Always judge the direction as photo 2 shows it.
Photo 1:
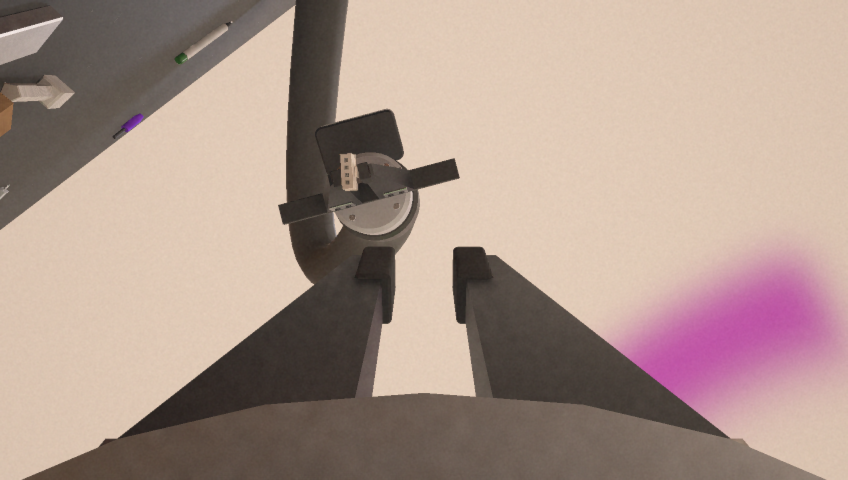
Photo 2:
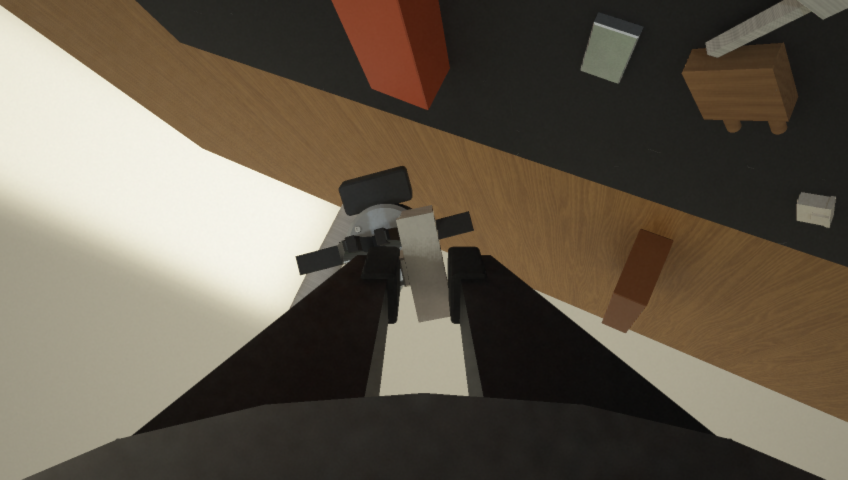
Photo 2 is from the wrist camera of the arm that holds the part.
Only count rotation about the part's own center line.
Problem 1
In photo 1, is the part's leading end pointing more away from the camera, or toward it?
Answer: toward
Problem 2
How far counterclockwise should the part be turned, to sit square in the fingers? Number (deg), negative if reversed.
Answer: -12
